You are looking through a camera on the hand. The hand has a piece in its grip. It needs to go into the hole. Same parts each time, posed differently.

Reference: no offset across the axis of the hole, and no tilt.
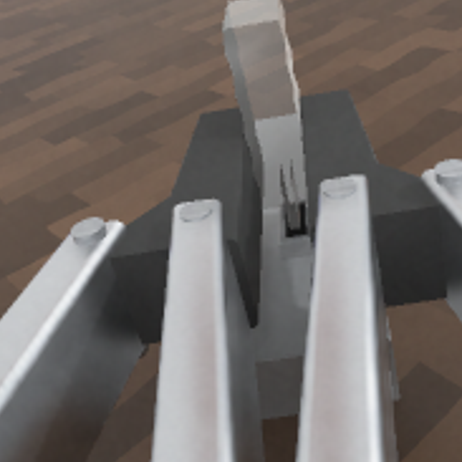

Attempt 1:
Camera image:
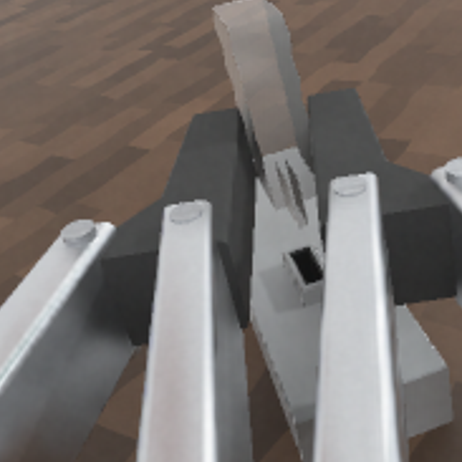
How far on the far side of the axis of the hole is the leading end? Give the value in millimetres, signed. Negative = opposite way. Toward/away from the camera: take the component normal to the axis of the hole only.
2.9

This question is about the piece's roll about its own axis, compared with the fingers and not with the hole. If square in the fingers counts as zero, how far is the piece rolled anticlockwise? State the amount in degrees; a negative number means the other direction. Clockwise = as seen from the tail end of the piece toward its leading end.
15.0

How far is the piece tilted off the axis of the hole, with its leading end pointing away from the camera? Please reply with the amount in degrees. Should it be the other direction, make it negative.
-1.0

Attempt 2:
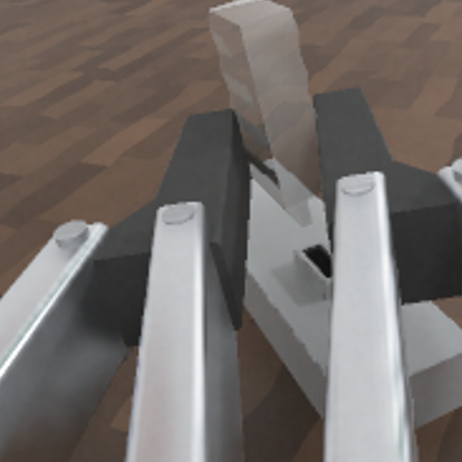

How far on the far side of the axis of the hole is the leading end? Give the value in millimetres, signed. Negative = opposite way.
-1.5

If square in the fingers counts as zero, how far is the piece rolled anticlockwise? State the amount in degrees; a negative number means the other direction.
25.7

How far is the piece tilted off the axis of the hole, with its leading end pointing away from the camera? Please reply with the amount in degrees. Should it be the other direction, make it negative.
1.1

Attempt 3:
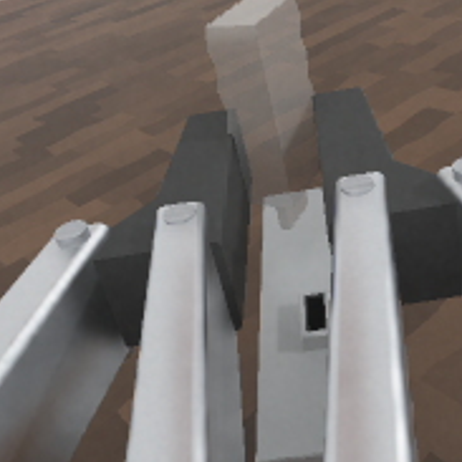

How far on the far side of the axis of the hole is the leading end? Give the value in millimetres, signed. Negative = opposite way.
-0.4

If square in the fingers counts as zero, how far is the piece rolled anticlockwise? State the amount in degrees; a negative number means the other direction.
-24.8

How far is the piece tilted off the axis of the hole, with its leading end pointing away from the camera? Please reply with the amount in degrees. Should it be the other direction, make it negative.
-0.2
